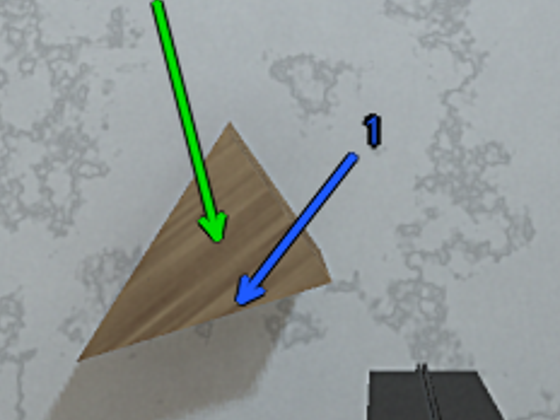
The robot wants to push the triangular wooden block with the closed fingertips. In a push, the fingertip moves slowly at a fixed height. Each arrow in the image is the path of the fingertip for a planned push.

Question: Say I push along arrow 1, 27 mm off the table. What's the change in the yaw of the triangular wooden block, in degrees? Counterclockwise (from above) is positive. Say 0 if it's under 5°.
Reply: -52
